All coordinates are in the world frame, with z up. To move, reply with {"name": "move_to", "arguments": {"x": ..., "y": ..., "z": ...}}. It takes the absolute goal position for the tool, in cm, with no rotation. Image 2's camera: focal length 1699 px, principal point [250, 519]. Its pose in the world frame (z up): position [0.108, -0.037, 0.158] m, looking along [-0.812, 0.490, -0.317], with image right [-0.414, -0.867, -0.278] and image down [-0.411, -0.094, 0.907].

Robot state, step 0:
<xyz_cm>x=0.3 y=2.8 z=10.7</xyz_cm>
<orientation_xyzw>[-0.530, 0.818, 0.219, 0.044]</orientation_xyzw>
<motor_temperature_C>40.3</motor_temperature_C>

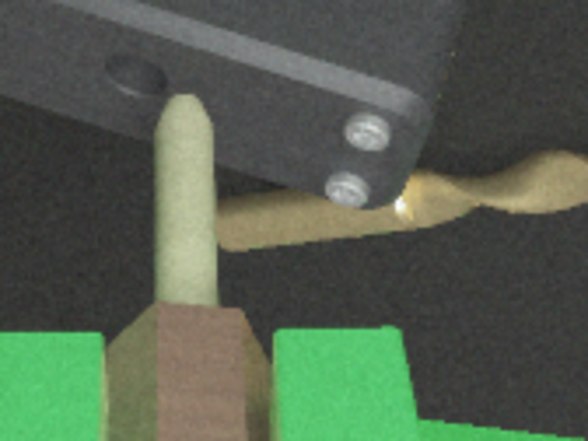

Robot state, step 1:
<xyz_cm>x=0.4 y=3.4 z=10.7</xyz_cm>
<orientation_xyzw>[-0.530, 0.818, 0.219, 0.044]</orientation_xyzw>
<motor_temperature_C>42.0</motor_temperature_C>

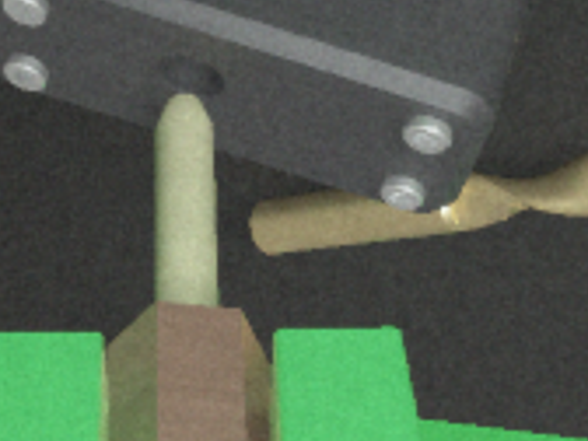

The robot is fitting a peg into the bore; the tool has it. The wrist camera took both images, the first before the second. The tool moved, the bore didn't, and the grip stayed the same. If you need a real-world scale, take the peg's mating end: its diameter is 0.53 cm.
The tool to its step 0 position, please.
{"name": "move_to", "arguments": {"x": 0.3, "y": 2.8, "z": 10.7}}

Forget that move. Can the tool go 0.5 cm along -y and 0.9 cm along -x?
{"name": "move_to", "arguments": {"x": -0.5, "y": 2.9, "z": 10.7}}

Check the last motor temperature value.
42.0 C
